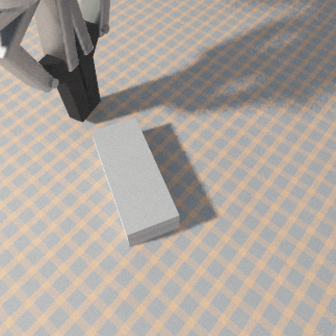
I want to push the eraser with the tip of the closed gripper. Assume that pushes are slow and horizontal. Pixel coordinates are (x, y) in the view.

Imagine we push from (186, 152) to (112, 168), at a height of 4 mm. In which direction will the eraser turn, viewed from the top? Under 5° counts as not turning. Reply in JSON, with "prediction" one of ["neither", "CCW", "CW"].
{"prediction": "CCW"}
